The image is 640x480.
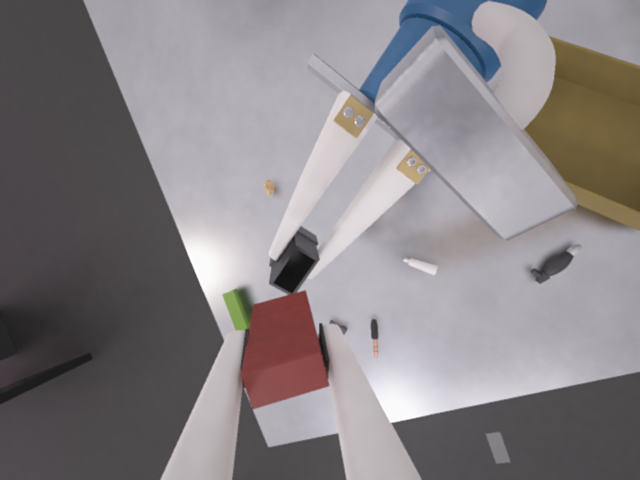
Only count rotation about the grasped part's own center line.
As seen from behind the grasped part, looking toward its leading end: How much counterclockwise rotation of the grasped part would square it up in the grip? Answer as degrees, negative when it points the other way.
-13

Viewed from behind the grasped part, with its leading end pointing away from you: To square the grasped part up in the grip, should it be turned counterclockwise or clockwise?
Clockwise

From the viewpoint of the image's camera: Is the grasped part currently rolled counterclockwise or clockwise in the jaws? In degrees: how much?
13 deg counterclockwise
